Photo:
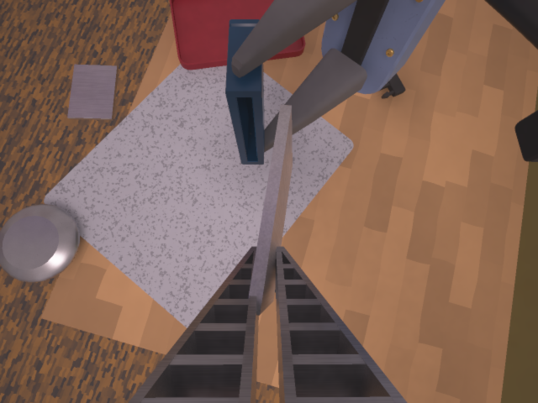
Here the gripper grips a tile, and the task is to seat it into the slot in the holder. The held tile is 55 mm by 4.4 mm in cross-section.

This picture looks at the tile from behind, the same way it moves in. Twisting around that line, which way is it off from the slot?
Counterclockwise.
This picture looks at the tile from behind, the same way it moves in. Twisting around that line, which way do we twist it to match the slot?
Clockwise.
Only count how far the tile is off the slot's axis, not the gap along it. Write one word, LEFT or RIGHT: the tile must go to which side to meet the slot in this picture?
LEFT
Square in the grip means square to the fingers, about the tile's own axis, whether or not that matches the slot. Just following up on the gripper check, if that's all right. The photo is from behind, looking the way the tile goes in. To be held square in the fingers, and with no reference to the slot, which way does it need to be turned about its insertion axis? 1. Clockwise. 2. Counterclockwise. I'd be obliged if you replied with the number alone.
1
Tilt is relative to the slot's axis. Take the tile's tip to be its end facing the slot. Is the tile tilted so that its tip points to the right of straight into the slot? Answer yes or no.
yes
